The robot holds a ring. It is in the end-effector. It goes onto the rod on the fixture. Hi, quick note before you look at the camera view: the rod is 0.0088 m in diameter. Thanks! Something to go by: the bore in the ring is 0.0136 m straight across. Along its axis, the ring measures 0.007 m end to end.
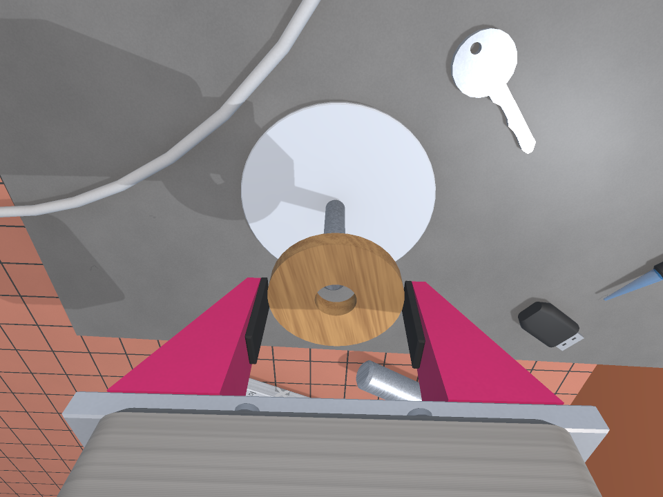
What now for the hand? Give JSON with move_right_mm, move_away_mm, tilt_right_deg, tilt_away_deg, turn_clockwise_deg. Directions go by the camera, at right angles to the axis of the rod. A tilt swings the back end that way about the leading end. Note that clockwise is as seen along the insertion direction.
{"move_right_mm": -1.1, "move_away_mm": -0.1, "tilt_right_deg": 0, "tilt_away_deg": -1, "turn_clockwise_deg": 0}

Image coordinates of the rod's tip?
(332, 283)

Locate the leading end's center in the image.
(335, 287)

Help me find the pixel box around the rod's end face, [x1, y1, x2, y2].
[324, 277, 340, 289]

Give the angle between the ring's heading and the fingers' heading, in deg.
1 degree

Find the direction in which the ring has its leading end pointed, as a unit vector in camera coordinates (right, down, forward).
[0.02, -0.58, 0.82]

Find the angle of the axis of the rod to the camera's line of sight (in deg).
40 degrees

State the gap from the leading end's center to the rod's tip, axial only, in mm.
1.6 mm

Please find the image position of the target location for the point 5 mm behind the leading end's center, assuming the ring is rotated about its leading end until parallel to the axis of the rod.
(335, 297)

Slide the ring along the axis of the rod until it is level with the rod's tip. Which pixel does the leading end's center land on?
(336, 284)
